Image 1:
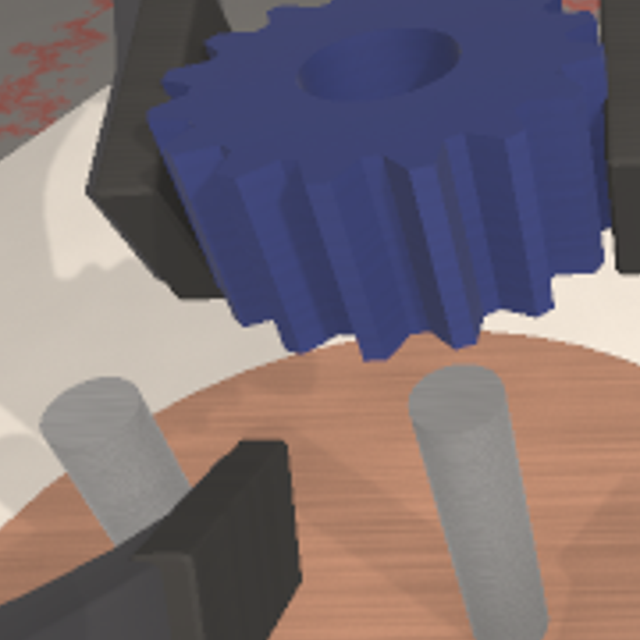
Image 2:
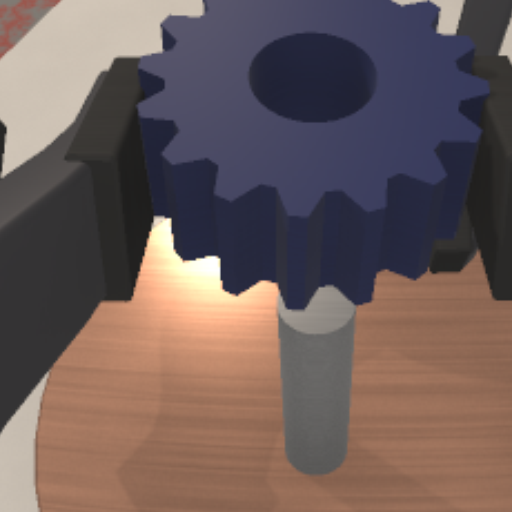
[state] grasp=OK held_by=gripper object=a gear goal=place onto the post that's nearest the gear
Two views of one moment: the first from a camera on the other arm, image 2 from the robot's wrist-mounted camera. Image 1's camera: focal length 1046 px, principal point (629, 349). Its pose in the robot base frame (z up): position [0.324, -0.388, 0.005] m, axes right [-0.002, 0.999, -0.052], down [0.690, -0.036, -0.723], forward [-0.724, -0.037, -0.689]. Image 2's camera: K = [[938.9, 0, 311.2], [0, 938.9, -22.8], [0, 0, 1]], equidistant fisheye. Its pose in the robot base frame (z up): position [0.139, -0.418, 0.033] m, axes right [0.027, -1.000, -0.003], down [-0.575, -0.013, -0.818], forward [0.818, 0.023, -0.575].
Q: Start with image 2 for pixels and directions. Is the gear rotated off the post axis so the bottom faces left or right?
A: Left
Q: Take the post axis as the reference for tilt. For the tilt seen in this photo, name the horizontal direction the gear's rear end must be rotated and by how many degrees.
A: Left, 1.8°
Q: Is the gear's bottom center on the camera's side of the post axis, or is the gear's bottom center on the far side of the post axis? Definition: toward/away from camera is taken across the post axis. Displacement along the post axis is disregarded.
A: Far side
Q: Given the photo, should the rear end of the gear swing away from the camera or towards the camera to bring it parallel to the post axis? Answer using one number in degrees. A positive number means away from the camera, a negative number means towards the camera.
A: +3.1
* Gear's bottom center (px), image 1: (422, 228)
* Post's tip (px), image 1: (456, 397)
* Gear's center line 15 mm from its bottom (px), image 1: (391, 107)
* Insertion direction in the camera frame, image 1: [0.05, 0.72, 0.69]
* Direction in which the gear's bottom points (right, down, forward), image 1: [0.08, 0.76, 0.65]
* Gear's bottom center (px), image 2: (308, 175)
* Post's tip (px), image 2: (316, 301)
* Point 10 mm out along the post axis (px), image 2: (316, 265)
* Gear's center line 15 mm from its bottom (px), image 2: (311, 102)
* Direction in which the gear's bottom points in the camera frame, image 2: [-0.03, 0.79, 0.62]
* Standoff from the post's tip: 28.9 mm
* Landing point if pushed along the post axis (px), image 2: (309, 294)
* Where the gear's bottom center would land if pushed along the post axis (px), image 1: (463, 405)
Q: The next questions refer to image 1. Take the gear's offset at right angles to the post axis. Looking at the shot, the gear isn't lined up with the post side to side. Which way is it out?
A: Right
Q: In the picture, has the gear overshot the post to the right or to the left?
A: It has overshot to the right.
